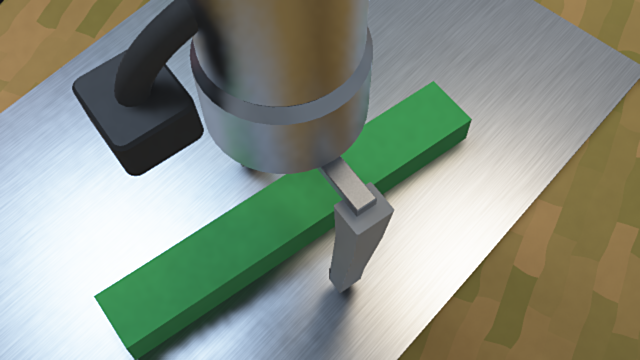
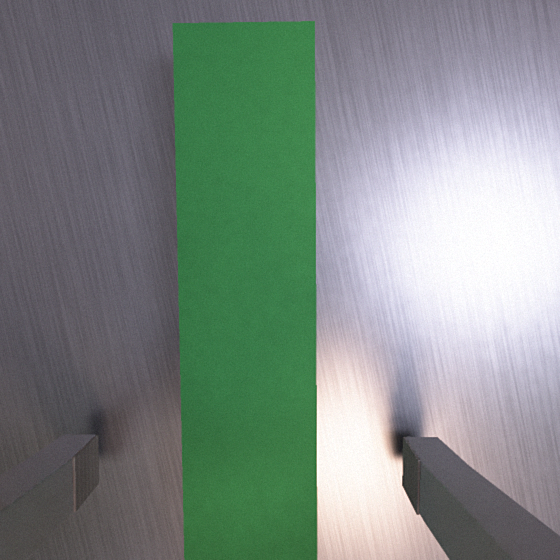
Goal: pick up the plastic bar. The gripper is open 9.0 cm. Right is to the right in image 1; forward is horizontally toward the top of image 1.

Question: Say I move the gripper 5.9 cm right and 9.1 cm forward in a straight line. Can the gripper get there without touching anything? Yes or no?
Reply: No
